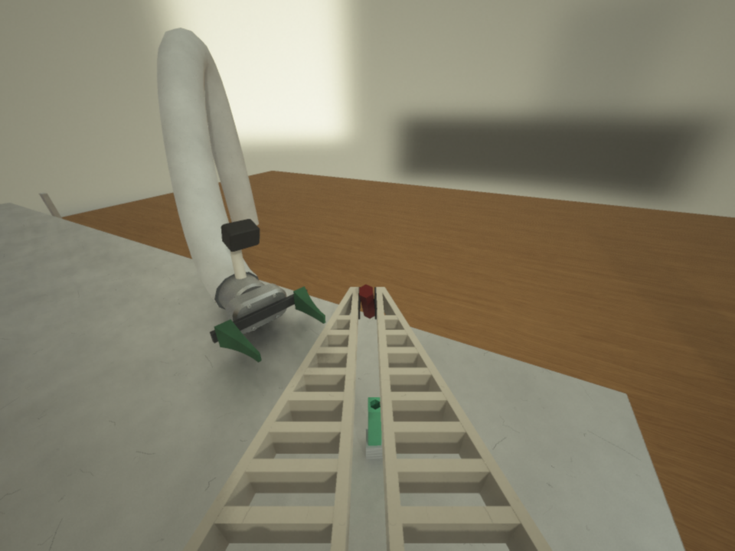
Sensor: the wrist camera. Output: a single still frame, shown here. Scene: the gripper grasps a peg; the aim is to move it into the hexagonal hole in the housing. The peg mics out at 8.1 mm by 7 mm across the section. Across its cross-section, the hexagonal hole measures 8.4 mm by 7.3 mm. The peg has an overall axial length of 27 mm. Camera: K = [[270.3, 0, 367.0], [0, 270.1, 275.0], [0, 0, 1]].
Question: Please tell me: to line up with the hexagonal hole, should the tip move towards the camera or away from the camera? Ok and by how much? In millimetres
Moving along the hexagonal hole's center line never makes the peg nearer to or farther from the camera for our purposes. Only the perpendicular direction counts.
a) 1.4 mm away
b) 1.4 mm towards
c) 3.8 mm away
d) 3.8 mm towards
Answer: d
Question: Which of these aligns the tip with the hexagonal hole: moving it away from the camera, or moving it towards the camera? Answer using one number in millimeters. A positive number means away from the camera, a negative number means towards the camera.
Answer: -3.8
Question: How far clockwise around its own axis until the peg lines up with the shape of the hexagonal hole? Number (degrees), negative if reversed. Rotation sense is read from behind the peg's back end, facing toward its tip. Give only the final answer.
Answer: -1
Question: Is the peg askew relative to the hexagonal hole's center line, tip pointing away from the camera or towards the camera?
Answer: away
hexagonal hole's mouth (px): [375, 404]
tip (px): [369, 312]
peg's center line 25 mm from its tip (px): [366, 292]
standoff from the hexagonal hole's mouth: 82.6 mm
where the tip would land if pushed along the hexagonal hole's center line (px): [369, 399]
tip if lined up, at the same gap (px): [377, 316]
